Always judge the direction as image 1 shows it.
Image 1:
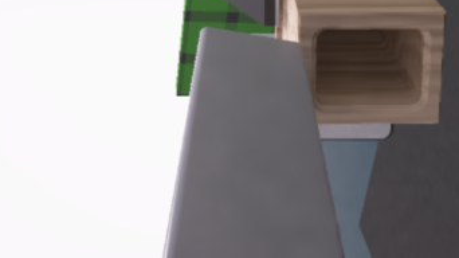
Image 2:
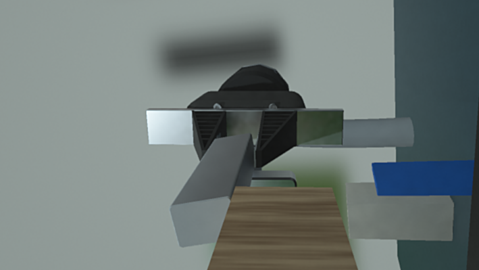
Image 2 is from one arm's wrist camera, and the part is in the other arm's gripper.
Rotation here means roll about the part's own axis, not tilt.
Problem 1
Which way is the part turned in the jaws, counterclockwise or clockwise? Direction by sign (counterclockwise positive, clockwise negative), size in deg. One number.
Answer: -10
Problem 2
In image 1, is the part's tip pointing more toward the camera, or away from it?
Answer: Away
